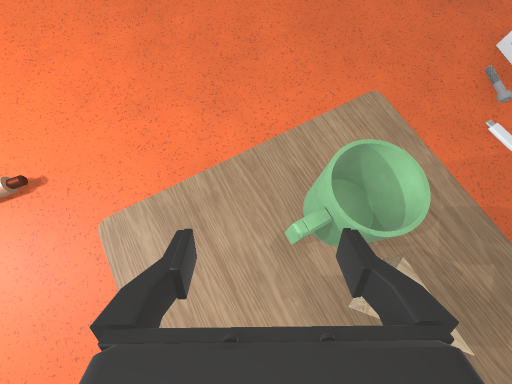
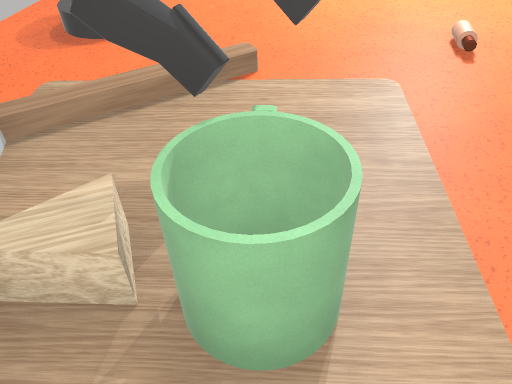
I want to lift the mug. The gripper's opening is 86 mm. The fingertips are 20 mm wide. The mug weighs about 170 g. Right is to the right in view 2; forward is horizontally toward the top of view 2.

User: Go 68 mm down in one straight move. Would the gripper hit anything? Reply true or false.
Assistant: false
